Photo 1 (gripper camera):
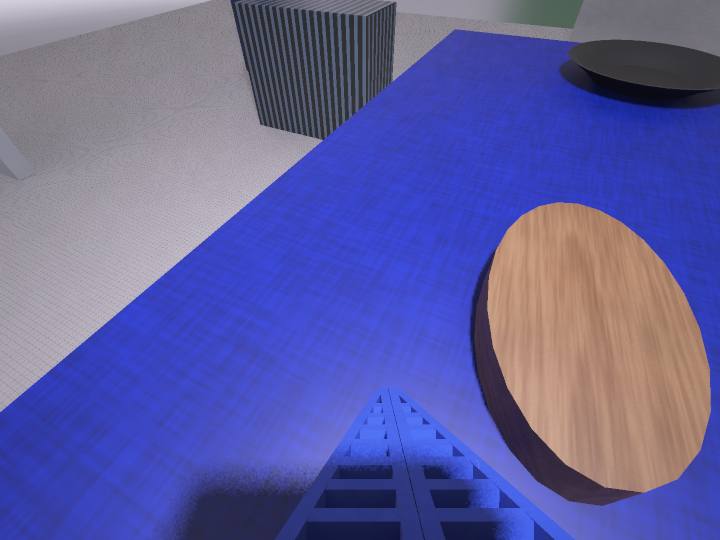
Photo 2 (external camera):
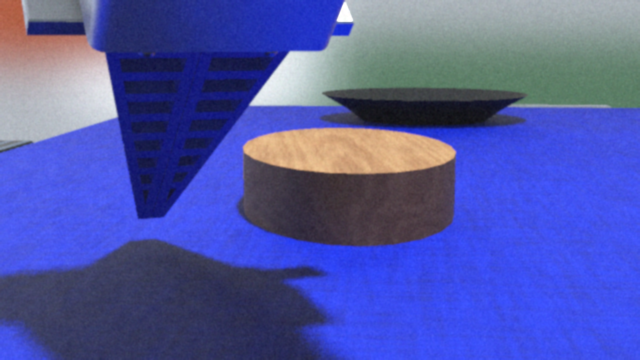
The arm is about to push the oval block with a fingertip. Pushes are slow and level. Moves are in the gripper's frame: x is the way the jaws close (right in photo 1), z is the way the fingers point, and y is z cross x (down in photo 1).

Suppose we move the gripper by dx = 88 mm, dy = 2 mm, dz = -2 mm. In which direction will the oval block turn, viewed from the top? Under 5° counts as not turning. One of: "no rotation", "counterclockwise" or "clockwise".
counterclockwise

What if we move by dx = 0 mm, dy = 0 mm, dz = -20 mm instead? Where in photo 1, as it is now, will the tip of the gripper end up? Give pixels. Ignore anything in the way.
(391, 418)

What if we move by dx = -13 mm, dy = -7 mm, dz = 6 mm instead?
(357, 374)

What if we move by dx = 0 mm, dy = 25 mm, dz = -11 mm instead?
(389, 468)

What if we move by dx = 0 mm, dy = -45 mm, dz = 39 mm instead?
(382, 283)

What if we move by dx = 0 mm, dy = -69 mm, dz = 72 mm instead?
(379, 240)

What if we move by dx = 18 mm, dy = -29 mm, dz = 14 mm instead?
(424, 322)
